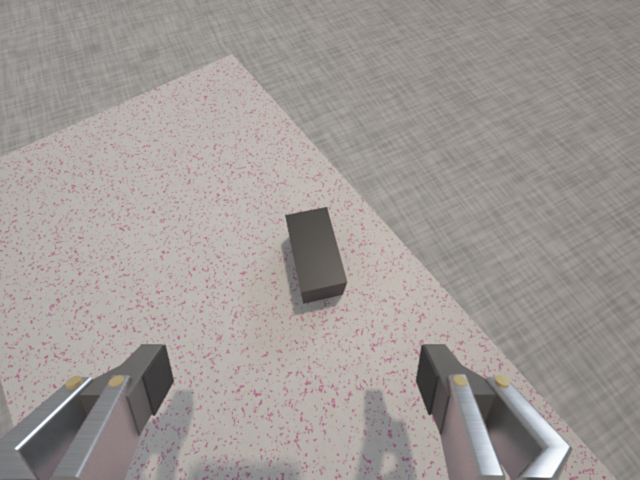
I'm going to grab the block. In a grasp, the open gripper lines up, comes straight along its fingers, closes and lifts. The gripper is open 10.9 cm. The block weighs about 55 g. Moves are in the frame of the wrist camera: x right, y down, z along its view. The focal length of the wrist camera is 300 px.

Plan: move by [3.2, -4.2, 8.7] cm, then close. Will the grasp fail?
No.

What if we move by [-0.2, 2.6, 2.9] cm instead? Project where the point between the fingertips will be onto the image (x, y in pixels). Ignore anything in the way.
[295, 389]

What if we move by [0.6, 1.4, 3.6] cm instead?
[310, 362]

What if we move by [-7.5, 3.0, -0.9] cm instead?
[108, 446]

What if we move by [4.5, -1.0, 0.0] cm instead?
[397, 340]

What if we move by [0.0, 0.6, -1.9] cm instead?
[290, 400]

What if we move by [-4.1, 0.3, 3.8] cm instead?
[227, 340]

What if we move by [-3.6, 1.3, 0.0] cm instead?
[212, 391]

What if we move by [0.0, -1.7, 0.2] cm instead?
[295, 323]
